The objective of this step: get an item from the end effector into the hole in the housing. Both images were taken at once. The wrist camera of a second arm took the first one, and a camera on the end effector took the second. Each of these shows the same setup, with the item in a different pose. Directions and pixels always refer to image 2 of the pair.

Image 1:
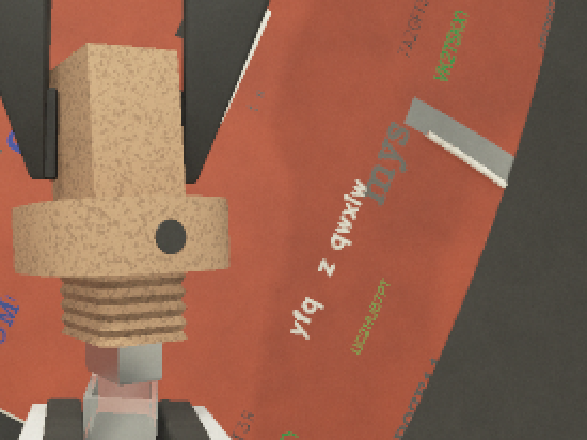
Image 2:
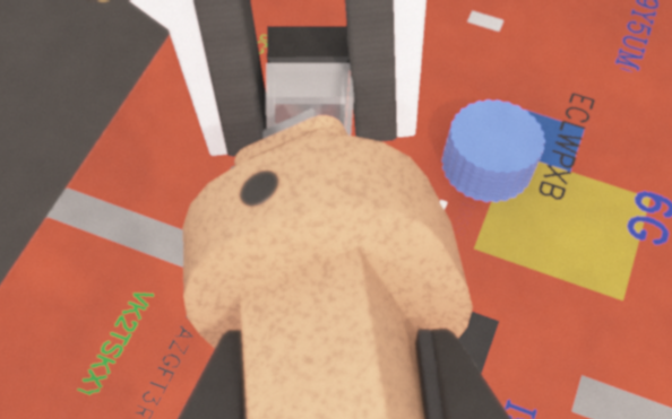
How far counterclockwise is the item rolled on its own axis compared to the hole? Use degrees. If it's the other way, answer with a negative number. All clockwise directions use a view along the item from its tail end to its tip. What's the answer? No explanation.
+27
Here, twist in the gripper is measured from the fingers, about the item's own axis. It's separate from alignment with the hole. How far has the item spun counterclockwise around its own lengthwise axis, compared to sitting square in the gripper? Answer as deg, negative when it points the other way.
+27
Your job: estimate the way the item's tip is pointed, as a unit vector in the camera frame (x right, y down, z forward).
[-0.08, -0.81, 0.57]

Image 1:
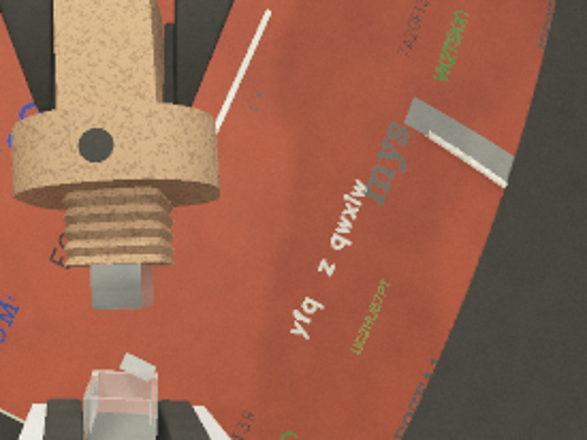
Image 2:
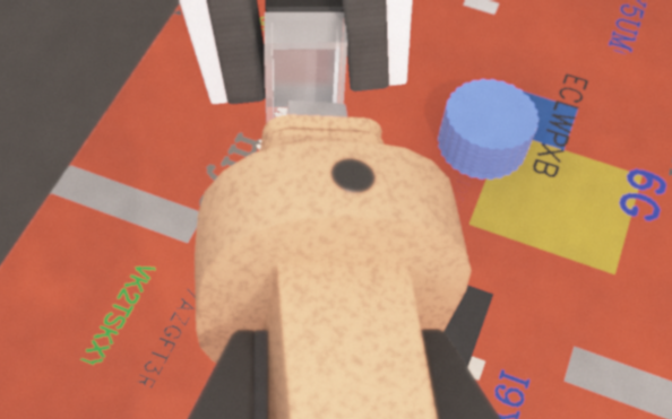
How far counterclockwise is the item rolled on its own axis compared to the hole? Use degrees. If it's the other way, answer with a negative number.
-8
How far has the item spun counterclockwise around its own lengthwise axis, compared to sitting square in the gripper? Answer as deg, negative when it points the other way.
-8
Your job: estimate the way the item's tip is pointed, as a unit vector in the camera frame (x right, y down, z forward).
[-0.08, -0.86, 0.51]

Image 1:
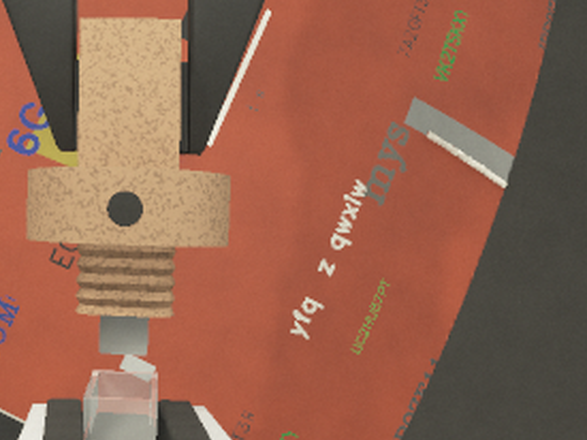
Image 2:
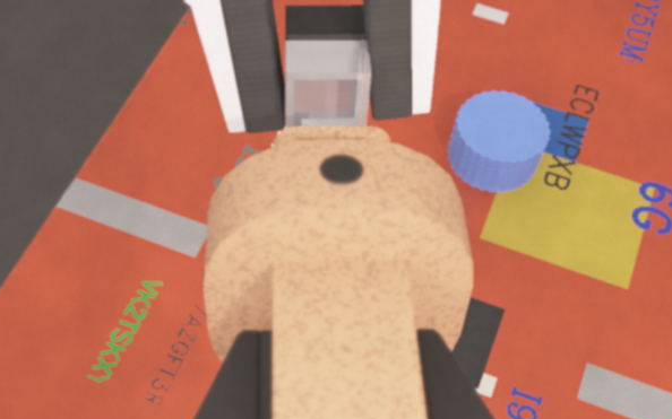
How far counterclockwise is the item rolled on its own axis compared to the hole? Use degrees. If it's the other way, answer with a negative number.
0
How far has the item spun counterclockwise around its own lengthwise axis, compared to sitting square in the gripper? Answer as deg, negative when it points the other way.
0
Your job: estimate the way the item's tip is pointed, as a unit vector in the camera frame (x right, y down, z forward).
[-0.01, -0.80, 0.60]

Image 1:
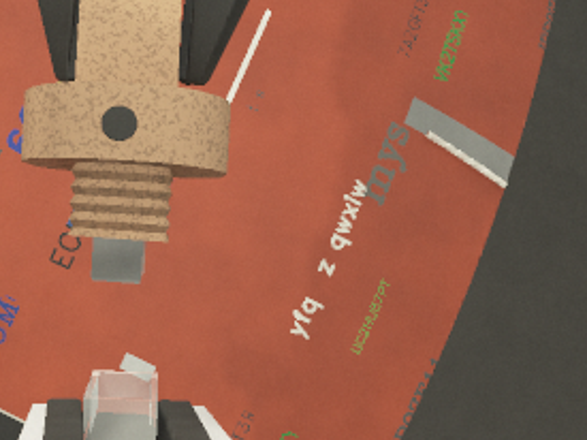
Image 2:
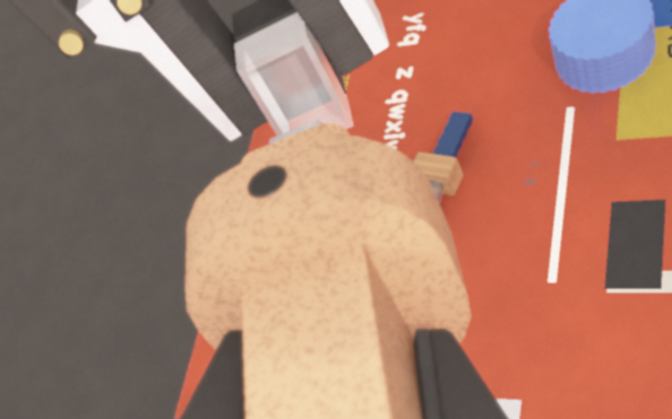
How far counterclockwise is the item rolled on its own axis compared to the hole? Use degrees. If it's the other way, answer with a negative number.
-2
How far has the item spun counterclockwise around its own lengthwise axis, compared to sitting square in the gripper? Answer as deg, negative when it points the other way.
+24
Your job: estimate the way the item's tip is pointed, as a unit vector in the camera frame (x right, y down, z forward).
[-0.06, -0.77, 0.63]

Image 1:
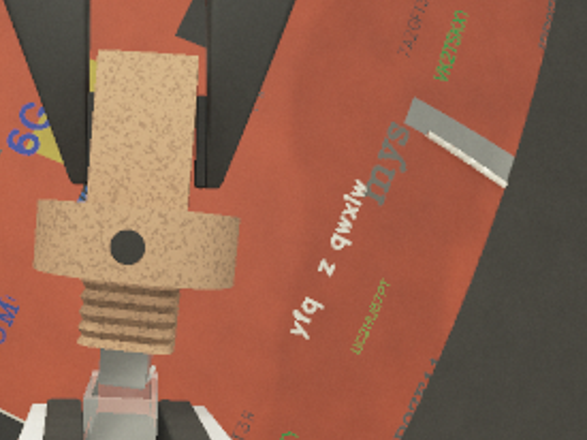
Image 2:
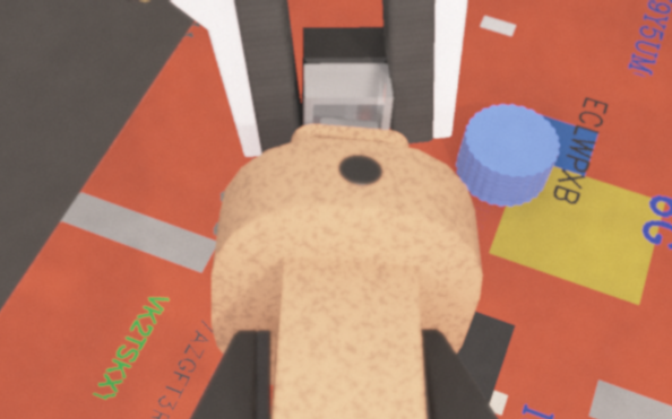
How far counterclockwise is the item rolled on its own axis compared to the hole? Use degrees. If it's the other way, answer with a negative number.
-4
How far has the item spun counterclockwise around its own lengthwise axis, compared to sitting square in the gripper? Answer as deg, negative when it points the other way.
-4
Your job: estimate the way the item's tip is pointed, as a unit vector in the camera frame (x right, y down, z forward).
[0.05, -0.80, 0.60]
